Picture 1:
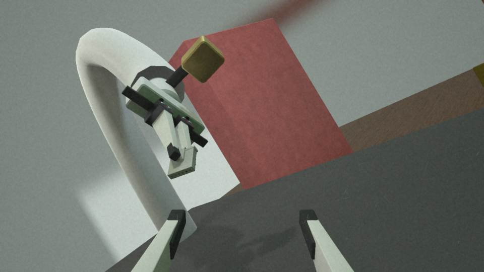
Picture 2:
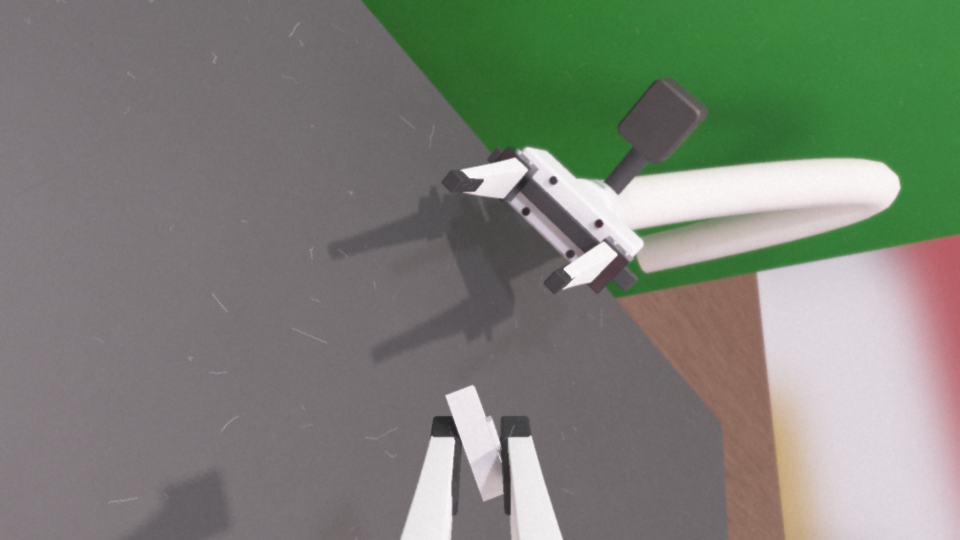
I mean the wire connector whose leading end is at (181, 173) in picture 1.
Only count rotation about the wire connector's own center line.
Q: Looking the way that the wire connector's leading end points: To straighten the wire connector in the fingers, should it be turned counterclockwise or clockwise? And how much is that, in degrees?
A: clockwise, 20°

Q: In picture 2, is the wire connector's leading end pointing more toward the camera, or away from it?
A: away

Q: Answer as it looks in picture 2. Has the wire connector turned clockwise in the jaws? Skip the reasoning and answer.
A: no

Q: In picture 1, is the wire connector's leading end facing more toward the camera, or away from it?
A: toward
